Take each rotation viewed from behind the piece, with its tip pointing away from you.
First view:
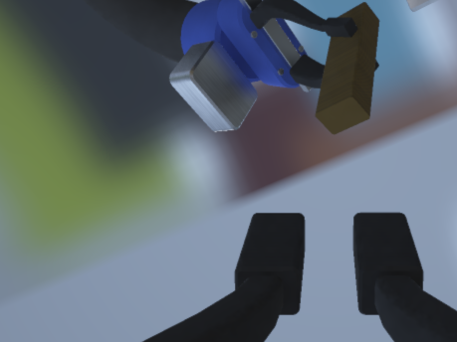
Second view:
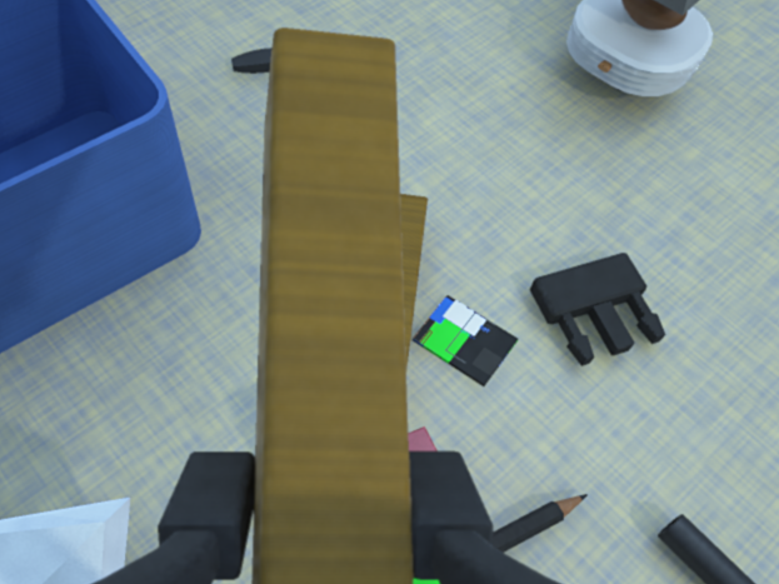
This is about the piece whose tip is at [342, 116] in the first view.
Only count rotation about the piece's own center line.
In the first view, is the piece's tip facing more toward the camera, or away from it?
toward
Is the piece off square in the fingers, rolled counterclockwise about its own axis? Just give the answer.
no
